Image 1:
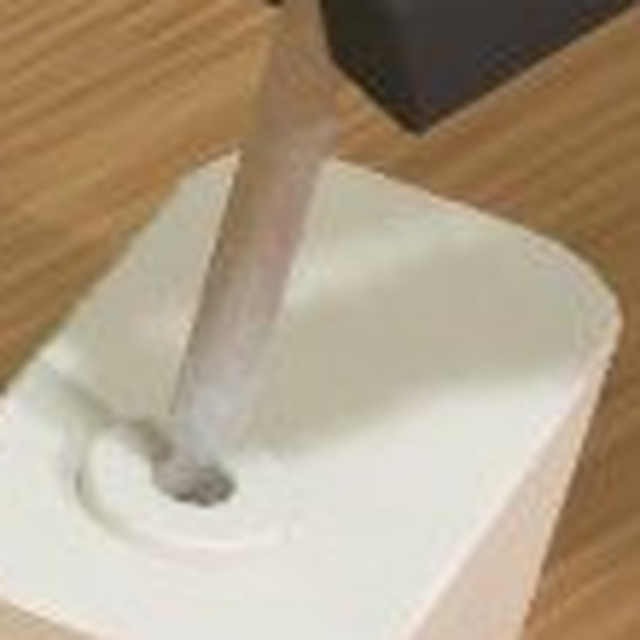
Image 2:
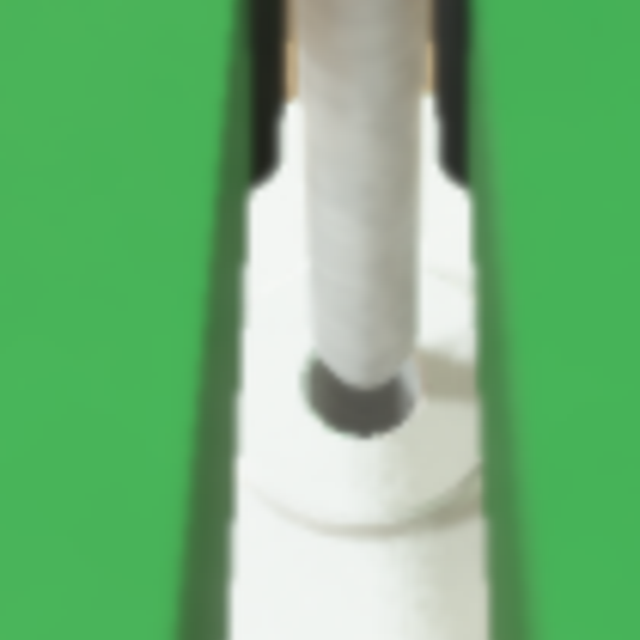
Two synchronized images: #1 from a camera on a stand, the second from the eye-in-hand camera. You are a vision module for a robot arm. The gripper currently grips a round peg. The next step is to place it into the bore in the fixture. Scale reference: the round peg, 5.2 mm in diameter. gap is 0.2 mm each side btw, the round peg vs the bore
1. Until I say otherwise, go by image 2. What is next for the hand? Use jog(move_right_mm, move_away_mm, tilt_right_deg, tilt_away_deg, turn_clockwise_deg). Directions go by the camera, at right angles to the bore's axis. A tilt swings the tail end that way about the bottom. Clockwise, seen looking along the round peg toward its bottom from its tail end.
jog(-0.1, -0.1, 0, 0, 0)
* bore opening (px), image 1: (191, 478)
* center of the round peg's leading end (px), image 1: (198, 450)
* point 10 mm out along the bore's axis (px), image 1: (225, 358)
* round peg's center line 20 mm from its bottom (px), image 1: (268, 205)
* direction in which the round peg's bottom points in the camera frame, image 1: [-0.09, 0.76, 0.65]
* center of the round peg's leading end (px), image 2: (365, 358)
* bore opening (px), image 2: (363, 382)
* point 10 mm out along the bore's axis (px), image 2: (363, 281)
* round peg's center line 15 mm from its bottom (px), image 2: (363, 198)
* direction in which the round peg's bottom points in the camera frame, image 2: [0.01, 0.60, 0.80]
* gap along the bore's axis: 2.3 mm
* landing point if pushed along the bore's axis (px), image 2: (365, 381)
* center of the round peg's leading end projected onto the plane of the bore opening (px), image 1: (190, 477)
